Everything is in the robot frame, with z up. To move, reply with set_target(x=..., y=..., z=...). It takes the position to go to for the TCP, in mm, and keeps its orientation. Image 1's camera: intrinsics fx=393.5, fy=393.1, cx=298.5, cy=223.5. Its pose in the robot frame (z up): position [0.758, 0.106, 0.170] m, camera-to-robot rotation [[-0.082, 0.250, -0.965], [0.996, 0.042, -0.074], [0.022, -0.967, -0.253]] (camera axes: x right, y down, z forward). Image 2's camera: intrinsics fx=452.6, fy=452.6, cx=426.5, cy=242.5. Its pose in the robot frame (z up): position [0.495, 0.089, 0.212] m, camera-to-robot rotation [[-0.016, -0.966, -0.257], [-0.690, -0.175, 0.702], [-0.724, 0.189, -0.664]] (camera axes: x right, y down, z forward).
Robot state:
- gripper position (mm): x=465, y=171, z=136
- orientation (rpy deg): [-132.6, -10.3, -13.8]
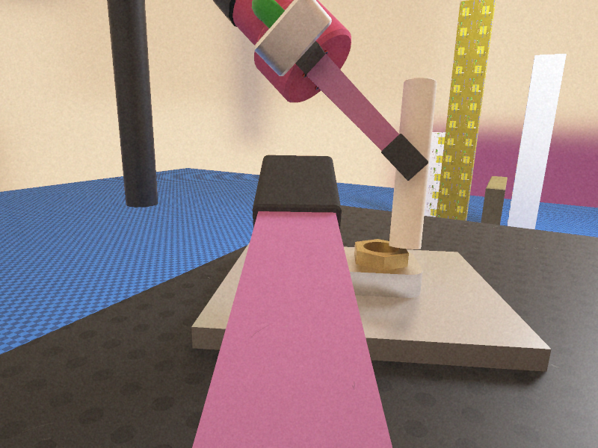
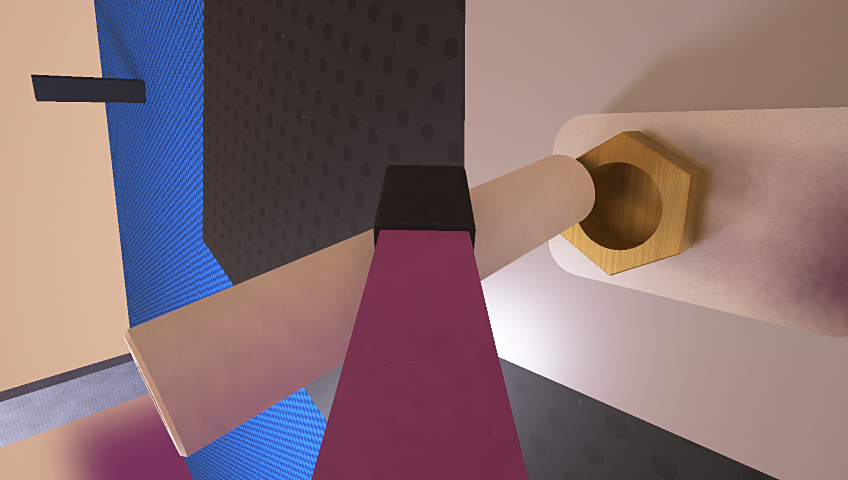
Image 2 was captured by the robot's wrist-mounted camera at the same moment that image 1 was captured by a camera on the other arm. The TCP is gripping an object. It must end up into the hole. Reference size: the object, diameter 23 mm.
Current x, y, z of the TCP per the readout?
x=465, y=171, z=136
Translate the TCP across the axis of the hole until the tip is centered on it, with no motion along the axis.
set_target(x=461, y=154, z=136)
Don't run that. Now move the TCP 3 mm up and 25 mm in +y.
set_target(x=465, y=196, z=139)
